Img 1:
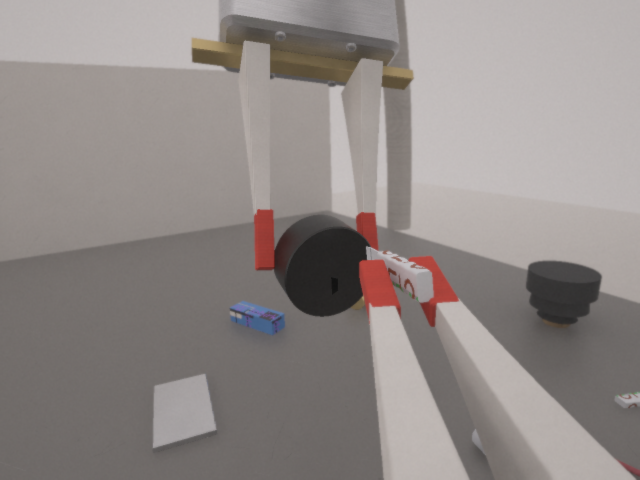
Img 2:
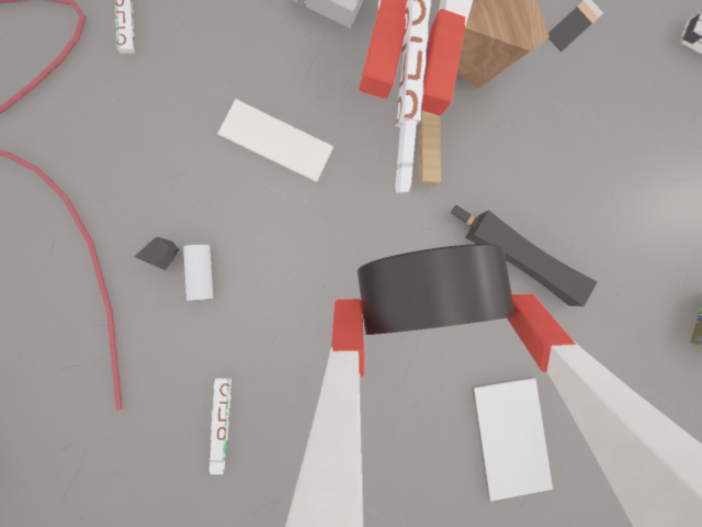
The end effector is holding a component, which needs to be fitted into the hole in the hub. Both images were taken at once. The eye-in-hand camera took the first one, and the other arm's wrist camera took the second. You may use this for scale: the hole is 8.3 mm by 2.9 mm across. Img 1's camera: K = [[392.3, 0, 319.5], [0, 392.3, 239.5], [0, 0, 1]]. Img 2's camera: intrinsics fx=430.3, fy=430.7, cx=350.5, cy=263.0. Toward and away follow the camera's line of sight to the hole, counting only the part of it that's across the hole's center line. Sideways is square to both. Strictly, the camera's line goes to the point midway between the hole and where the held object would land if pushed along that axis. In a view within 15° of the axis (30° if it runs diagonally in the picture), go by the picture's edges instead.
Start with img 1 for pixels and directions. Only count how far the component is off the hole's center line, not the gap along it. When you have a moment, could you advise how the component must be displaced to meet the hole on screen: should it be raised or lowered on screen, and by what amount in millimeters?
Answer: Lowered, 17.9 mm
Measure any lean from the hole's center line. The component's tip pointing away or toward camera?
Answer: away
